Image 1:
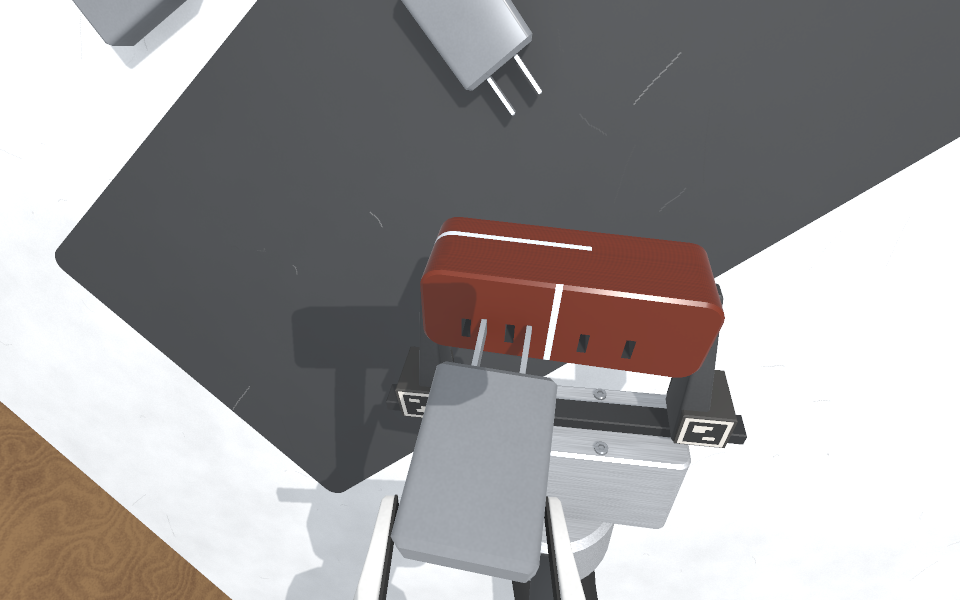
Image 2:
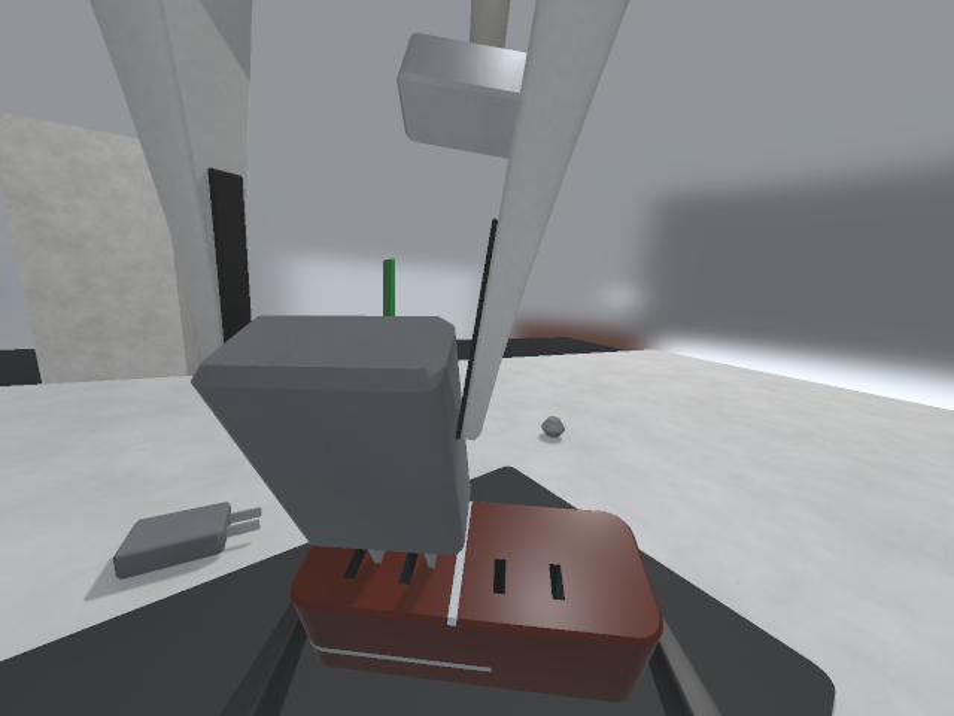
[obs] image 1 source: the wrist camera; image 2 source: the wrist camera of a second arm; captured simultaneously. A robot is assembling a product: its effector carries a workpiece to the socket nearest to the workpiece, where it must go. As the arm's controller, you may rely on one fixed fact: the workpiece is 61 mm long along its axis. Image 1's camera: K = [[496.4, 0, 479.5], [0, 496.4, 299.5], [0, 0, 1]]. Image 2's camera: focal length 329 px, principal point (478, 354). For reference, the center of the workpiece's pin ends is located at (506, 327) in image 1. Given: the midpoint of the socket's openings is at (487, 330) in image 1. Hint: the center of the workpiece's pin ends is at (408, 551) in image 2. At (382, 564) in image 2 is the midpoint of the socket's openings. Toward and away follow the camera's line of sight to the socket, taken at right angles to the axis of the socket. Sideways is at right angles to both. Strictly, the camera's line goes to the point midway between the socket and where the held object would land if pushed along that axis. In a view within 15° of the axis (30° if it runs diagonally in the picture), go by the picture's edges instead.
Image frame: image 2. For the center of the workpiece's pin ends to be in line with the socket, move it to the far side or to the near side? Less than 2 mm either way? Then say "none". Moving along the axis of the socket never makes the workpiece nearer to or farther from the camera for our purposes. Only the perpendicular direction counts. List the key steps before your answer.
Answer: Image 2: leading end at (408, 551), socket at (382, 564)
Image 1: leading end at (506, 327), socket at (487, 330)
Let g be the gap along the axis, d the offset away from image 2's camera, and s the offset to the right in image 2
s ≈ 6.2 mm
In image 2 it looks 0.3 mm out along the axis: 0.56 g + 0.83 d - 0.05 s = 0.3
In image 1 it looks -1.9 mm out along the axis: 0.73 g - 0.57 d - 0.38 s = -1.9
Solving: g = 0.8 mm, d = 0.2 mm
Answer: none

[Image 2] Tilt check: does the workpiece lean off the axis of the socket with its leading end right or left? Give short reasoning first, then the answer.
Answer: Leading end at (408, 551)
50 mm back along its center line: (352, 400)
If it were straight, that would be at (380, 367)
The difference has a component of 33.5 px left
At about 6.6 px/mm, that's 33.5 / 6.6 = 5.1 mm
Its tail end leans asin(5.1 / 50) = 6° that way, so its leading end points right
Answer: right

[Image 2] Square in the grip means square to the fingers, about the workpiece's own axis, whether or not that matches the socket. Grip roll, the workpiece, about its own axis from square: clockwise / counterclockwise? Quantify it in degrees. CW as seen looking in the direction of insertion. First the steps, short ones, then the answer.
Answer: Across its leading end, its midline runs from (379, 549) to (437, 553)
Square in the fingers, that would run from (379, 548) to (437, 554)
So it's rolled about 2° counterclockwise
Answer: 2° counterclockwise

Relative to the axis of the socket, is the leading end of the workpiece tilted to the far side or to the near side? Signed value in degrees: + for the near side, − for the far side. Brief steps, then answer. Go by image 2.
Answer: Leading end at (408, 551)
50 mm back along its center line: (352, 400)
If it were straight, that would be at (380, 367)
The difference has a component of 22.4 px to the near side
At about 3.07 px/mm, that's 22.4 / 3.07 = 7.3 mm
Its tail end leans asin(7.3 / 50) = 8° that way, so its leading end points to the far side
Answer: -8

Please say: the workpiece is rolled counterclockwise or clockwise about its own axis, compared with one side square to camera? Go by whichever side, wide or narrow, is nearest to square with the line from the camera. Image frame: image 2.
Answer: clockwise
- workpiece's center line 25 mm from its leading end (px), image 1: (491, 408)
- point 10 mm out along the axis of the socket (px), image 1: (482, 356)
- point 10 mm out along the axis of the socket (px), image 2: (376, 536)
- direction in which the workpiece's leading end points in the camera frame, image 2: [0.04, 0.80, 0.59]
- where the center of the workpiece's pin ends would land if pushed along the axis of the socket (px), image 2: (408, 553)
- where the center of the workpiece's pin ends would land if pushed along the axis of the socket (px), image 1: (507, 325)

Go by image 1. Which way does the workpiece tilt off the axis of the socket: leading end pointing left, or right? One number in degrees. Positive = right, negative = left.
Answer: 1
